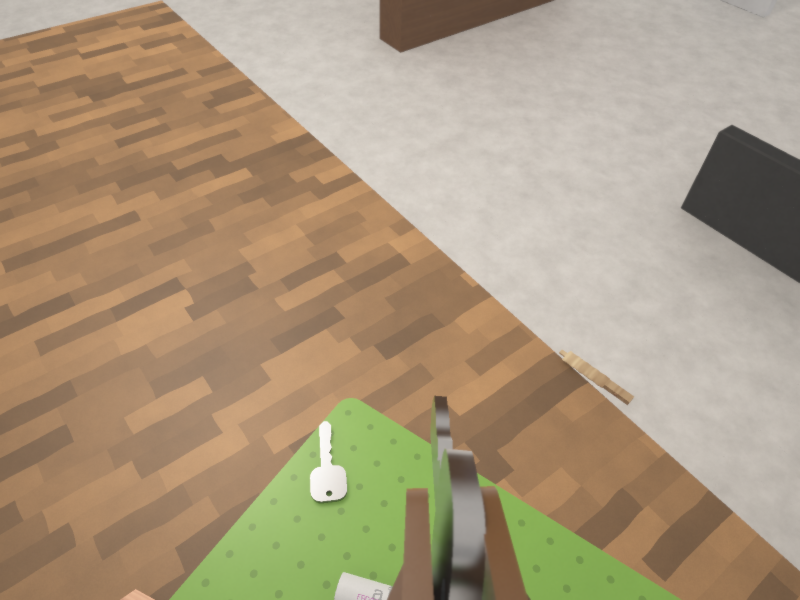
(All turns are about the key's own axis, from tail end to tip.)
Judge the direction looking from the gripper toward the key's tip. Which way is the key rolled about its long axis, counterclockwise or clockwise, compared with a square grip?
Clockwise
